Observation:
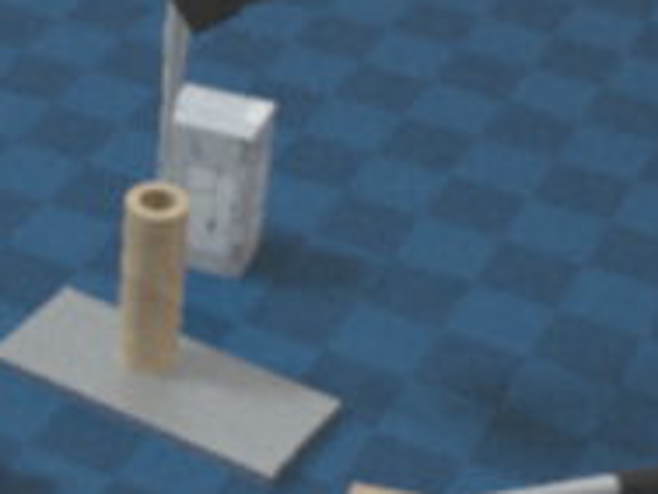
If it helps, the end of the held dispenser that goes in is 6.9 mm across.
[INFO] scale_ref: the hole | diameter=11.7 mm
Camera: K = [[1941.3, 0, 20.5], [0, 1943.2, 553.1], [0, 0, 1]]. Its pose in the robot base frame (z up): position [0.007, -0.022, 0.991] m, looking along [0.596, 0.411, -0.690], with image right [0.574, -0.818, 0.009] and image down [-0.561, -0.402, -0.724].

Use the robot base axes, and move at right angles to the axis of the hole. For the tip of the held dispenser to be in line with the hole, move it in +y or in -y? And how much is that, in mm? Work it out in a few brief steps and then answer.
Move right ≈ -1.1 mm, along [0.50, -0.87, 0.00]
Move away from the camera ≈ -4.7 mm, along [0.87, 0.50, 0.00]
y: -1.1 × -0.87 + -4.7 × 0.5 = -1.4 mm
So: -y, 1.4 mm
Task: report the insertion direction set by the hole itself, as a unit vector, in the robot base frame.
[0.00, 0.00, -1.00]
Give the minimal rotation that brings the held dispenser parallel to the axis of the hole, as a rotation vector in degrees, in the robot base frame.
[0, -3, 0]
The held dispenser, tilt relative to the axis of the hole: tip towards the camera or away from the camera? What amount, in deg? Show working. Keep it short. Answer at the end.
Tip at (163, 176)
30 mm back along its center line: (172, 81)
If it were straight, that would be at (169, 84)
The difference has a component of 2.7 px away from the camera
At about 1.85 px/mm, that's 2.7 / 1.85 = 1.5 mm
Its rear end leans asin(1.5 / 30) = 3° that way, so its tip points towards the camera
So: towards, 3 degrees
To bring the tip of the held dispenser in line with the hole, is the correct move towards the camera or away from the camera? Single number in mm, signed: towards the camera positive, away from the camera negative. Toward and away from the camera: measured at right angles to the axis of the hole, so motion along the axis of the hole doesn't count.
+4.7
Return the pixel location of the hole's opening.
(157, 200)
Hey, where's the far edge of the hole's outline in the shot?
(158, 188)
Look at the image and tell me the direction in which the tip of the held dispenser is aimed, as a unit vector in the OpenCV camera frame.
[-0.04, 0.75, 0.66]
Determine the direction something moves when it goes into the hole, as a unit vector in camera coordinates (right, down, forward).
[-0.01, 0.72, 0.69]
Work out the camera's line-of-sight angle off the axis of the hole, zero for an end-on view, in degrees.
57 degrees
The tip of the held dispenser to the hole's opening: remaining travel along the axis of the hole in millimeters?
4.8 mm
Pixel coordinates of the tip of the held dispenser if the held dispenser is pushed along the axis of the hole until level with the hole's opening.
(162, 191)
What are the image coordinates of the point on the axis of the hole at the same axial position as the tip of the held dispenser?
(158, 185)
